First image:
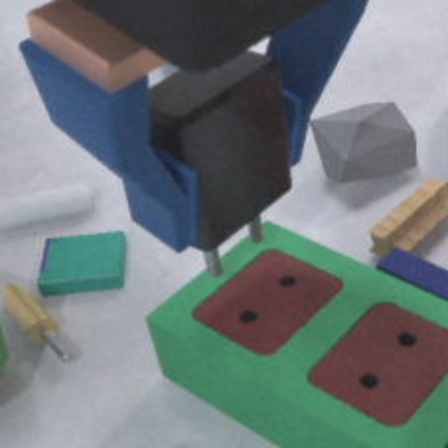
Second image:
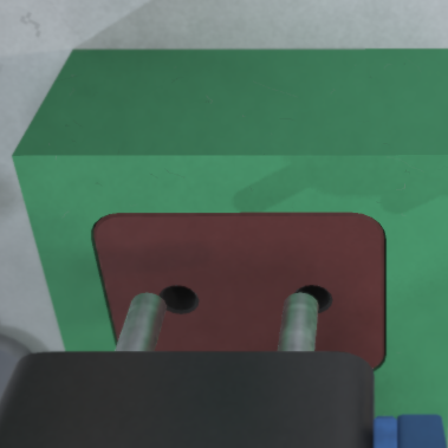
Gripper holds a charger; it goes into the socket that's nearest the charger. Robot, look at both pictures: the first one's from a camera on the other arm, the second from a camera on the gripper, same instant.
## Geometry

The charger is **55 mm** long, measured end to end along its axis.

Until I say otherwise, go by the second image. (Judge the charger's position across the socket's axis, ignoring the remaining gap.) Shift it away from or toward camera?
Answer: Away
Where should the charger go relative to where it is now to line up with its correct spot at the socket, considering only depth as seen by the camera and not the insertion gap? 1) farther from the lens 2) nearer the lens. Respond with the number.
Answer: 1
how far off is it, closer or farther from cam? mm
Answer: closer, 11 mm
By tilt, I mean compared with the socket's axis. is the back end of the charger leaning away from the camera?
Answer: no
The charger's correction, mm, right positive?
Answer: 3 mm
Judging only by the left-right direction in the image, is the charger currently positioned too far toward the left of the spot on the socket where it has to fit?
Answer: Yes
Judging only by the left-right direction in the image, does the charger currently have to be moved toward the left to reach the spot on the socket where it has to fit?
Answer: No
